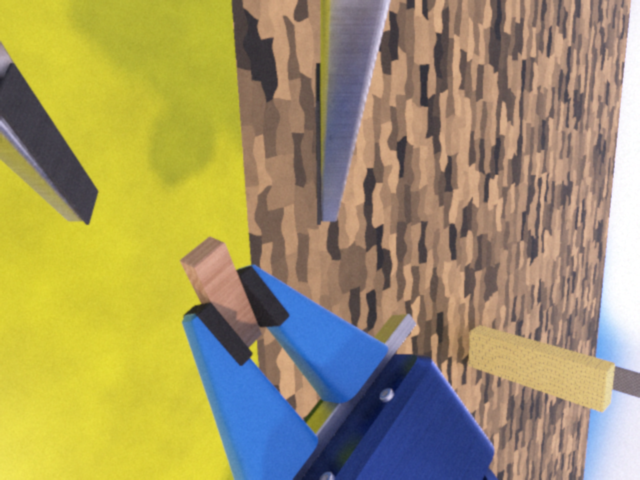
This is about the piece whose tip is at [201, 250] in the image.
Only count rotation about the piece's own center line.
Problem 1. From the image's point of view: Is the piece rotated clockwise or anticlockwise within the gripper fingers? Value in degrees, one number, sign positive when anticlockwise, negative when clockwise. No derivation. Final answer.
0

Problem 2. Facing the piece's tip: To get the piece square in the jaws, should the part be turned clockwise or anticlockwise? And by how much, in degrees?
0 degrees

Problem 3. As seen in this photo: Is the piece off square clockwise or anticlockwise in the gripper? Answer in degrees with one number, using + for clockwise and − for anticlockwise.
0
